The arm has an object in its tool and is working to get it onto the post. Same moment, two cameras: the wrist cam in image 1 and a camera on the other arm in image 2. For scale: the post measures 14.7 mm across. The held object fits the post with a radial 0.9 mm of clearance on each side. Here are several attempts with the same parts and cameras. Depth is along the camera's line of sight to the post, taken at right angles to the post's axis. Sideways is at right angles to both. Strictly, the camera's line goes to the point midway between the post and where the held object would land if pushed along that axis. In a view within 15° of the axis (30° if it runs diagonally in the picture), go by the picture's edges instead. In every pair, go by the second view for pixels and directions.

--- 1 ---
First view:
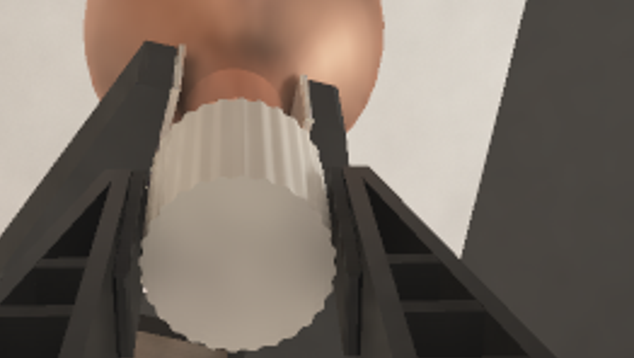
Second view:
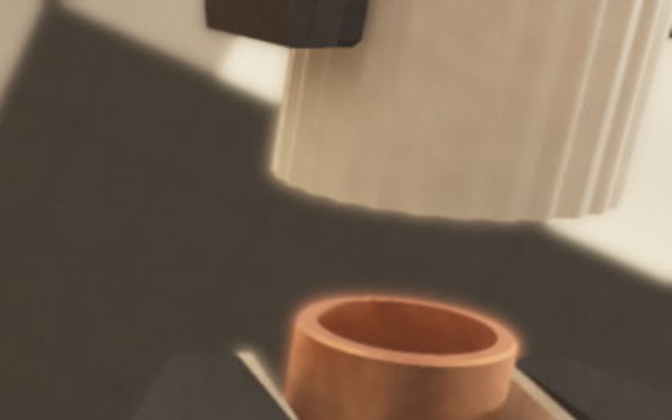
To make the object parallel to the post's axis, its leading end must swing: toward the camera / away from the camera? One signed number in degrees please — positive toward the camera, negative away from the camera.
0

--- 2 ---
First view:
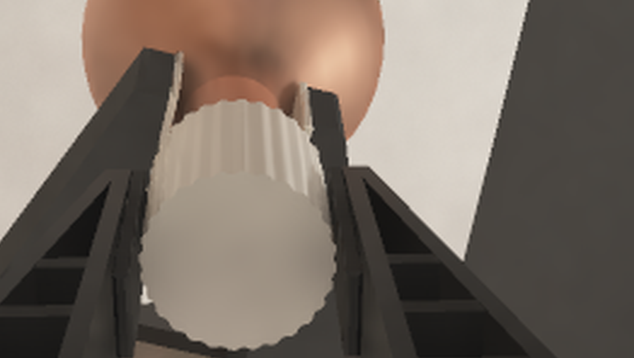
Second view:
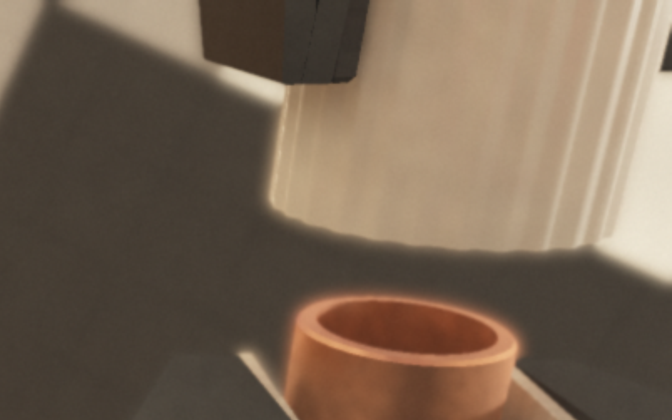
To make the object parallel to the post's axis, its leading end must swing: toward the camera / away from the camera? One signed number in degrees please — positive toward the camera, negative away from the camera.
-1
